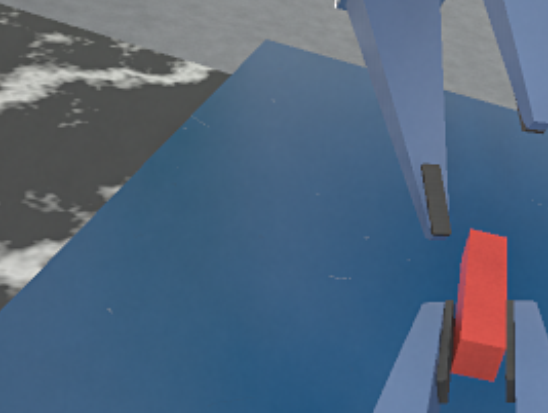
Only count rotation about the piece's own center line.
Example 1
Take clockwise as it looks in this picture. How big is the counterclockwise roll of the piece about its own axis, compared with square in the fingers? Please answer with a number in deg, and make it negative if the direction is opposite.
-16
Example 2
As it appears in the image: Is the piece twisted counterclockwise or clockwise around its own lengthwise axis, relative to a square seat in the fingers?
clockwise
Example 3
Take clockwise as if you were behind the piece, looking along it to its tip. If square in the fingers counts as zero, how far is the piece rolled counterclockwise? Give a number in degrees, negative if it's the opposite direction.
-16
